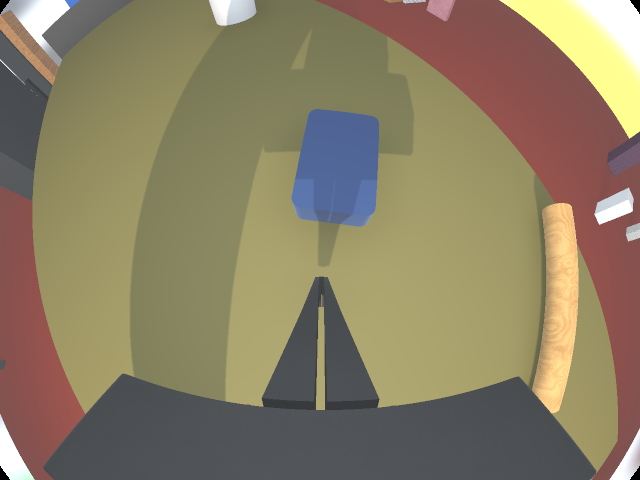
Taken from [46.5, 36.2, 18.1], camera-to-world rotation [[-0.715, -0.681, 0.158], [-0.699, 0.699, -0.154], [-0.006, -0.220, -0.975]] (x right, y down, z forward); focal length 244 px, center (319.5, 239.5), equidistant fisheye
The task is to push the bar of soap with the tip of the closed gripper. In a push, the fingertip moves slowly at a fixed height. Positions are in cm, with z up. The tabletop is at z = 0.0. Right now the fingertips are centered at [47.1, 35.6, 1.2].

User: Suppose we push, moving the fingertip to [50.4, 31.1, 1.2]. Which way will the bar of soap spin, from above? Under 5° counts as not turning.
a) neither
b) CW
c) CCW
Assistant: a

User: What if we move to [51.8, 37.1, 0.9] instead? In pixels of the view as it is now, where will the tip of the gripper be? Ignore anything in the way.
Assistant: [260, 250]

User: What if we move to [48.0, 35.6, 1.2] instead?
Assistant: [311, 272]

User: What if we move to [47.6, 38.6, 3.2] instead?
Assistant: [281, 308]
